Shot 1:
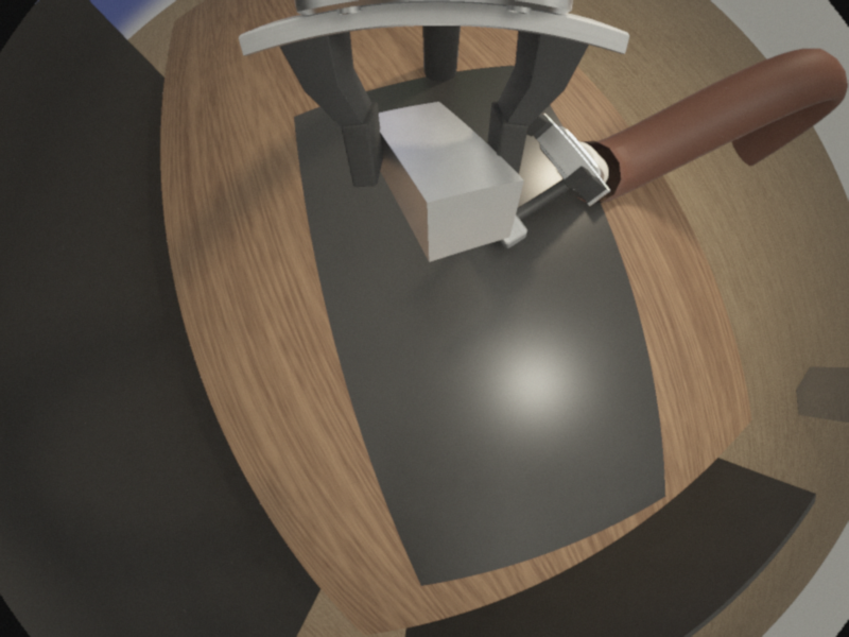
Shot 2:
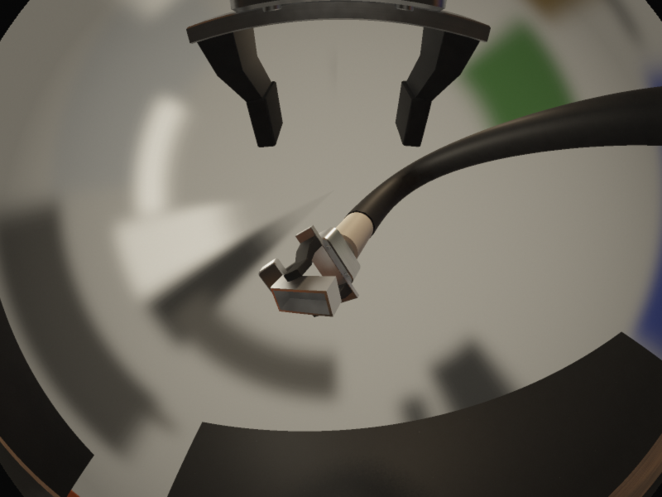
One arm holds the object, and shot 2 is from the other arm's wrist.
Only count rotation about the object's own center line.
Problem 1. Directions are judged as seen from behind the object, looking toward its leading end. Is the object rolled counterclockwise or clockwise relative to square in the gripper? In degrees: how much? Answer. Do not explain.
Counterclockwise, 23°

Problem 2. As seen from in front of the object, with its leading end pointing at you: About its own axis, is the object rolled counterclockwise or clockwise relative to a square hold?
Clockwise

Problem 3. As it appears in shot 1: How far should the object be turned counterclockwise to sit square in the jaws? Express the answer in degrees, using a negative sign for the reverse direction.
-23

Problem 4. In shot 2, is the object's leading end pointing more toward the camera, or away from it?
Toward
